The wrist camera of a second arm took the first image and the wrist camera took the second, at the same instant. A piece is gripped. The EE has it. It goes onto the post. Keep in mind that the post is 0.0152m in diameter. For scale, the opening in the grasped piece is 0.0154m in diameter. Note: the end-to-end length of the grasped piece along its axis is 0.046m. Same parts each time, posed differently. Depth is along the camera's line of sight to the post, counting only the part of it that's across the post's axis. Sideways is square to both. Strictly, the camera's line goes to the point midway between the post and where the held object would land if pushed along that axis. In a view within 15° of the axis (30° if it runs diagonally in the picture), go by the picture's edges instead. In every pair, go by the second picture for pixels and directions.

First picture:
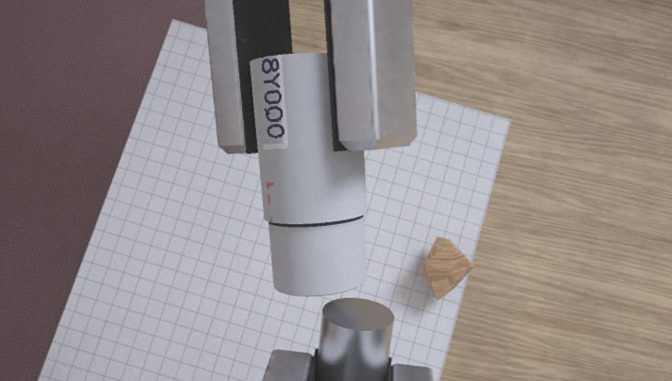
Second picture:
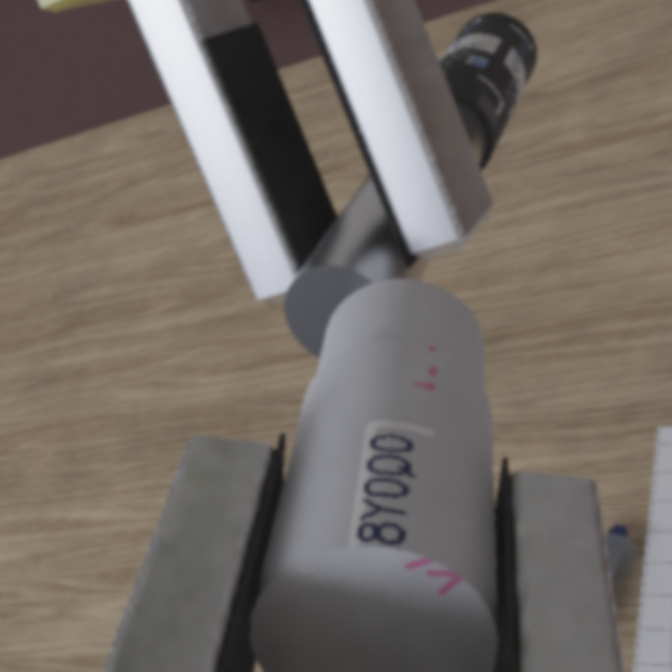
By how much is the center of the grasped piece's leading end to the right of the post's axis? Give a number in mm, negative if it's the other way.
9.3
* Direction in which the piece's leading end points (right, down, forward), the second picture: [0.05, -0.42, 0.91]

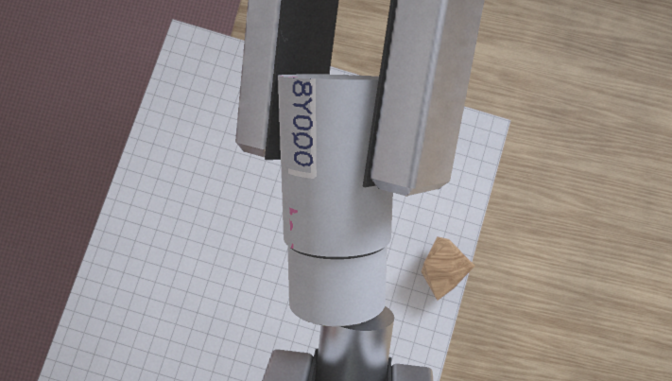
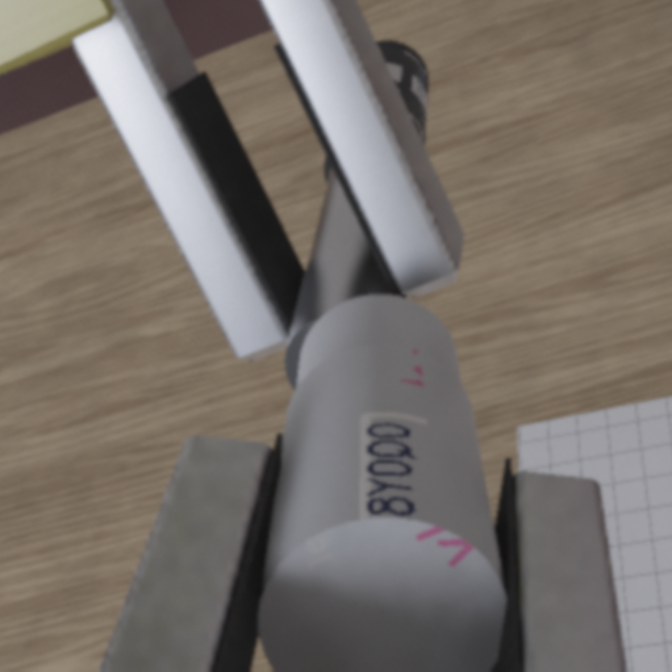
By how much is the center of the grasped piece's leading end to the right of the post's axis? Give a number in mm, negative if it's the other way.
4.5
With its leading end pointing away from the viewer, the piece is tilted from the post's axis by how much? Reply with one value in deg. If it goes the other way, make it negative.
5
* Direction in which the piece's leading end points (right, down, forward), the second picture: [-0.04, -0.32, 0.95]

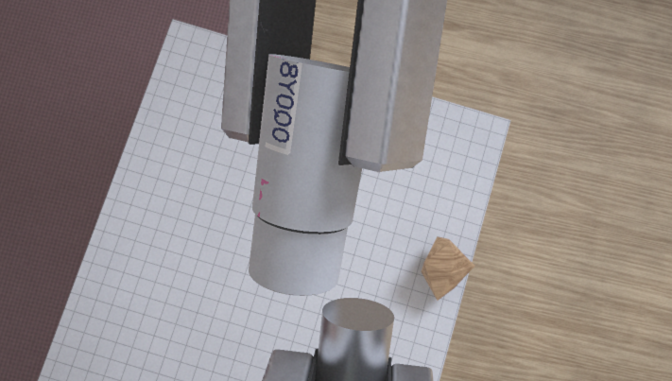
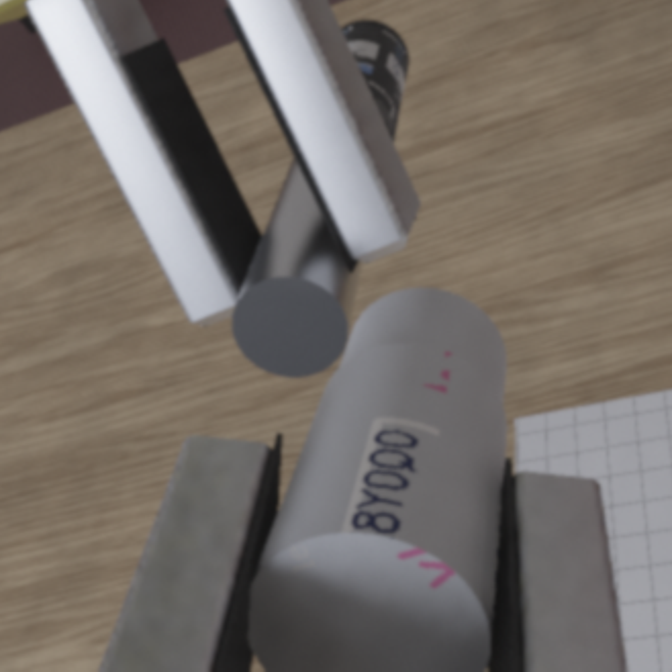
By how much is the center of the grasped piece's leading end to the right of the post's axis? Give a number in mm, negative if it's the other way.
17.9
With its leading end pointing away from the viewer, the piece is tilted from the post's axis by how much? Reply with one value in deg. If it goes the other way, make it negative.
1
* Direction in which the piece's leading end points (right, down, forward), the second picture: [0.13, -0.37, 0.92]
